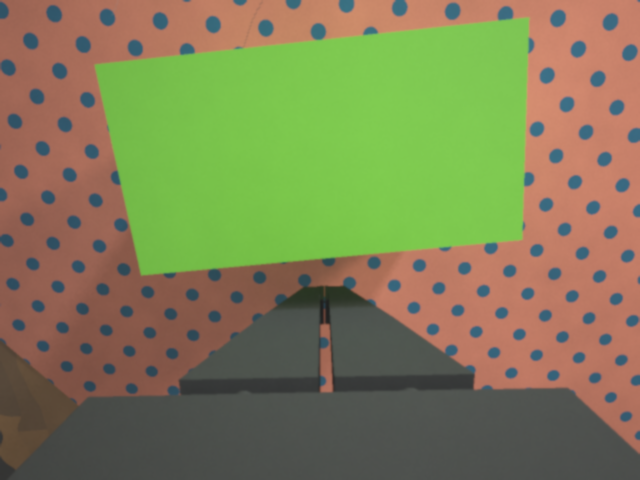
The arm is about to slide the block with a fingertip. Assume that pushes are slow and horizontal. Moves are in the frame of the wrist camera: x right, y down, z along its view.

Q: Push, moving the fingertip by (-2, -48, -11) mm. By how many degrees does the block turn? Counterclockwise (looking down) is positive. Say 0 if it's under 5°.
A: 0
